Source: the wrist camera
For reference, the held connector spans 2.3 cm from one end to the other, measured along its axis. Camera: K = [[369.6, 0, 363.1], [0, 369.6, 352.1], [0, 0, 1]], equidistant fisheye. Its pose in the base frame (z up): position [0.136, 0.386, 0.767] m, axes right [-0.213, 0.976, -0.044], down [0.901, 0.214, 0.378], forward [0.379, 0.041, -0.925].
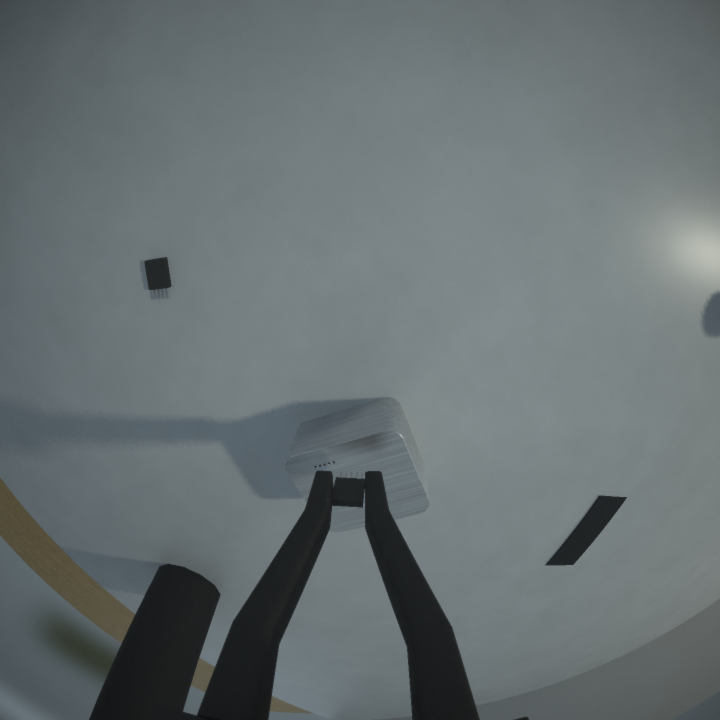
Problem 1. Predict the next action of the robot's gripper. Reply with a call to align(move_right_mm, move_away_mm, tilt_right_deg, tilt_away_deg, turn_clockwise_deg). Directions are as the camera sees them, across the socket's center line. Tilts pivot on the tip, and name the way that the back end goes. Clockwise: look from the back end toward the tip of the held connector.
align(-13.9, 4.8, 2, 3, -21)

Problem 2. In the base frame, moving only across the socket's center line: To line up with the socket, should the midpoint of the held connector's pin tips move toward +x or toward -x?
+x

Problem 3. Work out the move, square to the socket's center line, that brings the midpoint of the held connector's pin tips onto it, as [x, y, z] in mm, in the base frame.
[5.6, -13.6, 0.0]

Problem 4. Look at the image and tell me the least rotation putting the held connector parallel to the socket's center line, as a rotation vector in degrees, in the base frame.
[-2, 3, 0]
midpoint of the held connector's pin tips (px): (351, 472)
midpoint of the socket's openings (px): (324, 464)
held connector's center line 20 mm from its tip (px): (347, 499)
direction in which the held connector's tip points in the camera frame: [0.07, -0.33, 0.94]
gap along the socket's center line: 8.1 mm
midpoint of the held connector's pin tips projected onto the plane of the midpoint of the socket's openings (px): (352, 462)
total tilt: 3.2°
